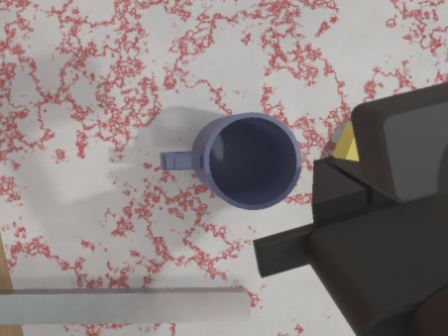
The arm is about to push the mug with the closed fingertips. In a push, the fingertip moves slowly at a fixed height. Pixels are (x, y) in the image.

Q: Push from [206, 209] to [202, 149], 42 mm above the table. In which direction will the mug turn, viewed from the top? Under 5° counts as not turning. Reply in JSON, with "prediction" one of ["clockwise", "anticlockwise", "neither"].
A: {"prediction": "clockwise"}
